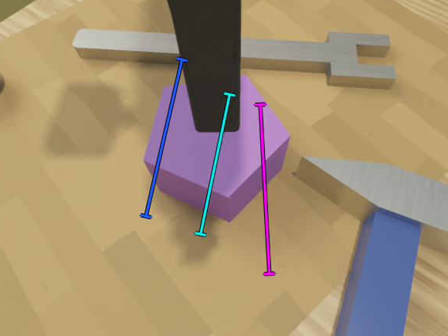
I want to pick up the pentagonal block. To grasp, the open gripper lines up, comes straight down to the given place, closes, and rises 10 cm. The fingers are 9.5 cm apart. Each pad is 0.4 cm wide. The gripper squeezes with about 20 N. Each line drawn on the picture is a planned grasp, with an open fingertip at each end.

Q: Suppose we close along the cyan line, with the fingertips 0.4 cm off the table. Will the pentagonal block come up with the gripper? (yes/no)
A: yes
